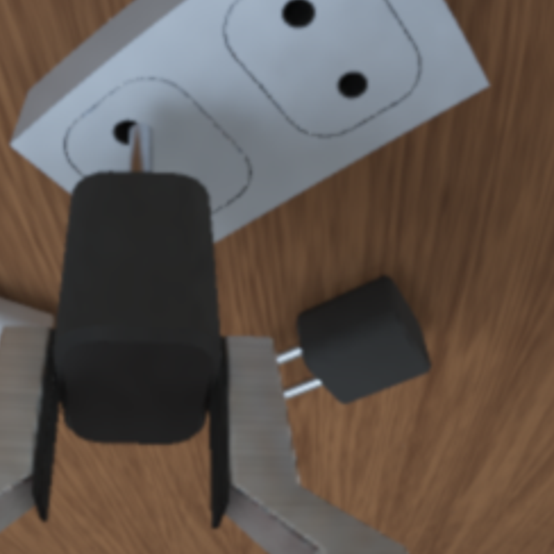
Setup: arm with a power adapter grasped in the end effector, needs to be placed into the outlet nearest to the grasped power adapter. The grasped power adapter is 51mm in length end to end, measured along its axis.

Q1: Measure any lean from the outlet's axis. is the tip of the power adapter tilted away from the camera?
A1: no
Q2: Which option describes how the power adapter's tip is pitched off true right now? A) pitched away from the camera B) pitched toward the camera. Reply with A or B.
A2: B
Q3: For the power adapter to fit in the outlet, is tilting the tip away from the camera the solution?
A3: Yes
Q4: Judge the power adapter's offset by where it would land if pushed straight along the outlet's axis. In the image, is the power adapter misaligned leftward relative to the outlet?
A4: Yes
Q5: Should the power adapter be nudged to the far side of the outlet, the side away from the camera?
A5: Yes
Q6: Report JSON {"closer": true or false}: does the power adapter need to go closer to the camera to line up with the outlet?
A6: {"closer": false}
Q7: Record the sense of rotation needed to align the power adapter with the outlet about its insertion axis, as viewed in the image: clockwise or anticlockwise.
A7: anticlockwise
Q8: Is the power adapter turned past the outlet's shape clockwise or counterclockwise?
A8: clockwise
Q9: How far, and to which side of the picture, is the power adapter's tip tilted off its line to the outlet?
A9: 2° to the left
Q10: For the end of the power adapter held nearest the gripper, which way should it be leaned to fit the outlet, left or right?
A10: left
